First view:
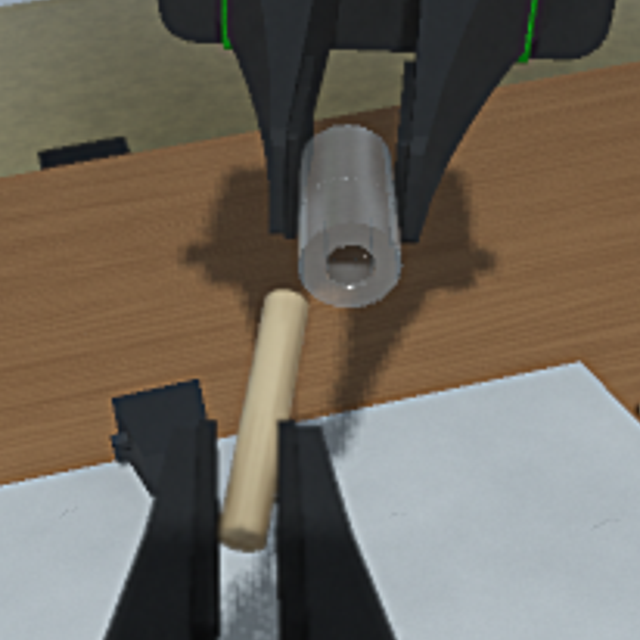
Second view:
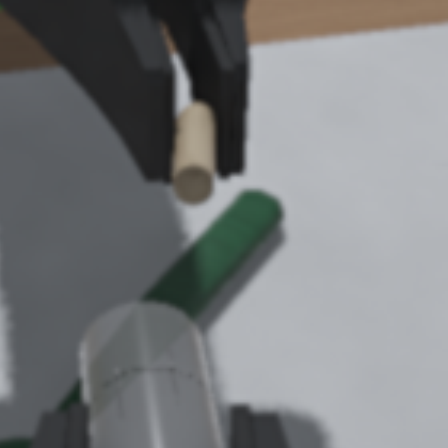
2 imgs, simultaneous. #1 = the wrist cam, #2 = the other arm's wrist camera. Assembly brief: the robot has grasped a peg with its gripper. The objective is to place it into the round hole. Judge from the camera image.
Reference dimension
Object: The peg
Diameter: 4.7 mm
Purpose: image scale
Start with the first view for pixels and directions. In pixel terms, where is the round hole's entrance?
(349, 266)
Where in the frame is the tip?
(286, 304)
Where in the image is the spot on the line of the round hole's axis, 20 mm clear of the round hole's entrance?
(354, 372)
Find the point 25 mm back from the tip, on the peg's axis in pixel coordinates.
(247, 509)
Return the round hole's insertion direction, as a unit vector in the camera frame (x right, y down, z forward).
[0.05, -0.66, 0.75]
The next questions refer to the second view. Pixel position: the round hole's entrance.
(141, 351)
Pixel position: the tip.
(193, 185)
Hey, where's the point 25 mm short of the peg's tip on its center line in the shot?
(195, 127)
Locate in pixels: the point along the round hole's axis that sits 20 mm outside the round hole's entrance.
(126, 242)
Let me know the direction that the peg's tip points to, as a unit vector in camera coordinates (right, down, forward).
[-0.03, 0.44, -0.90]
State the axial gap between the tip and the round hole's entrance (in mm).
18.6 mm
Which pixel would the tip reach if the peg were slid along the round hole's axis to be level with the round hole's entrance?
(216, 283)
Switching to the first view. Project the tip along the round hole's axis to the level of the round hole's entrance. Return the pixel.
(289, 209)
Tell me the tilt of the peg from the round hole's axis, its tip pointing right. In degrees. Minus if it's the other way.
8
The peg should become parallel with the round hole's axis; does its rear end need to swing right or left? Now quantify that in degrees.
right, 8°
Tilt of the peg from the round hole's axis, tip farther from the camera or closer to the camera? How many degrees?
closer, 14°
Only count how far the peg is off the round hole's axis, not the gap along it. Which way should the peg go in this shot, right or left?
It should go right.
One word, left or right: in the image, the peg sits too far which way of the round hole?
left
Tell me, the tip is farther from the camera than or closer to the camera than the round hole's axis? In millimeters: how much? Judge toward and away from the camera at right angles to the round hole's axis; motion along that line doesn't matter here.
closer, 8.2 mm
